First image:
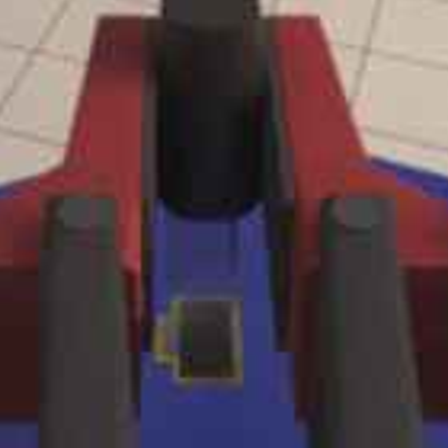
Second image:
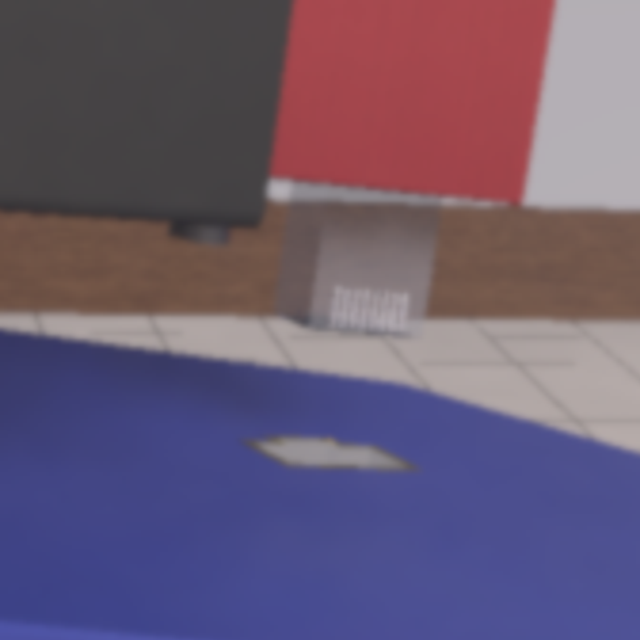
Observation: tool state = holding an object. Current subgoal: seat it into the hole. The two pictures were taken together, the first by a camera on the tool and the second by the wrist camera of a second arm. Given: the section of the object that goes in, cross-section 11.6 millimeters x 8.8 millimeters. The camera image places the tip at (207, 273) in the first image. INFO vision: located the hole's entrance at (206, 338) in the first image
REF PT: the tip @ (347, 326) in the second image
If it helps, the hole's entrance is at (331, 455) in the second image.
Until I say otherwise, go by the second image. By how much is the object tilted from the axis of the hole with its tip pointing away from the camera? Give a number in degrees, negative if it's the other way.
0
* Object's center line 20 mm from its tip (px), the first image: (209, 152)
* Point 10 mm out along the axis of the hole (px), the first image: (207, 283)
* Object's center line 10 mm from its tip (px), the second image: (363, 217)
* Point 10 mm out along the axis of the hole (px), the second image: (347, 349)
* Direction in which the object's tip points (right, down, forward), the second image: [-0.19, 0.95, 0.24]
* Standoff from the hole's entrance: 12.0 mm
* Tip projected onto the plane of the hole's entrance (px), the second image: (328, 455)
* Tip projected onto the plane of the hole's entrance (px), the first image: (206, 339)
